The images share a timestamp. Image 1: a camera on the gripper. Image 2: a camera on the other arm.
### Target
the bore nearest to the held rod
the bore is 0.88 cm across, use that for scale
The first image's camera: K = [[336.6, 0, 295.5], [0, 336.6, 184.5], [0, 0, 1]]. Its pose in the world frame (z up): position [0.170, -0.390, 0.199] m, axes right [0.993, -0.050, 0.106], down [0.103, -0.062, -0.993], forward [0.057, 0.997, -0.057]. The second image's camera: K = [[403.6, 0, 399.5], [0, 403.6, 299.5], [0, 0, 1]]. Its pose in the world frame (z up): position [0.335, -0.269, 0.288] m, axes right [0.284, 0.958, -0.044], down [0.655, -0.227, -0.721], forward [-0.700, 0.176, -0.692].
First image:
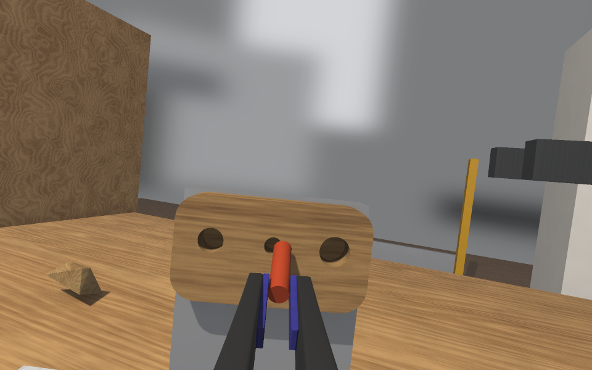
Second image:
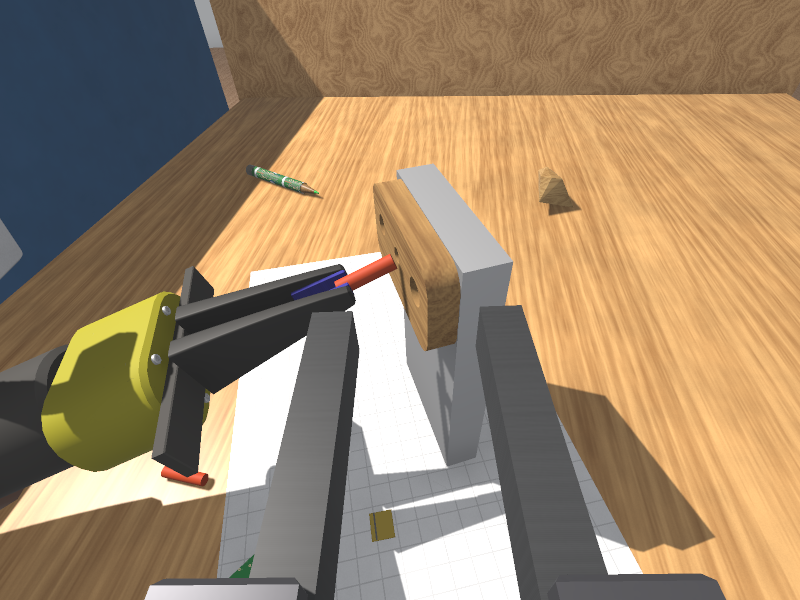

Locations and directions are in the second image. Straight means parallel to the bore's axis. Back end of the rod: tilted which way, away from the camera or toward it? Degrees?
Away from the camera, 14°

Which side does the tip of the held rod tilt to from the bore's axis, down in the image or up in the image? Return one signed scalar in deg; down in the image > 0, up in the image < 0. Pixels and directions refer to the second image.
-14

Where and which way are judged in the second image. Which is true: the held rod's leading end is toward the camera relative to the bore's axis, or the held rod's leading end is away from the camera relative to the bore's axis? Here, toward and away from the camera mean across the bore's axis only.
toward

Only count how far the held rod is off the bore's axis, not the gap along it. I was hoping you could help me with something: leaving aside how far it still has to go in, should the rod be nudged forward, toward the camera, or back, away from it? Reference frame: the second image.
back
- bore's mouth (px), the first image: x=273, y=246
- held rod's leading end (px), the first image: x=282, y=248
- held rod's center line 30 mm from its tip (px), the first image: x=278, y=291
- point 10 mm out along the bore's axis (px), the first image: x=272, y=251
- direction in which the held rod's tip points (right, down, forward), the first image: [0.01, -0.39, 0.92]
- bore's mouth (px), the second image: x=396, y=255
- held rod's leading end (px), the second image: x=393, y=261
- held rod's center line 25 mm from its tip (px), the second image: x=350, y=282
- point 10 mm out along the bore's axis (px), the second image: x=378, y=259
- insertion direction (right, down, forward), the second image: [0.96, -0.23, 0.18]
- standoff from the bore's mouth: 2.9 mm
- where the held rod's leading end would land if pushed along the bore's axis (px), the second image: x=399, y=260
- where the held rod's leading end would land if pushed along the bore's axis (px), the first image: x=282, y=247

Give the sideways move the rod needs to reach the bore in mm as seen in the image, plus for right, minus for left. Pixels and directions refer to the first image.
-4.5 mm

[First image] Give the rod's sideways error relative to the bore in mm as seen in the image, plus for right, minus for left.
+4.5 mm
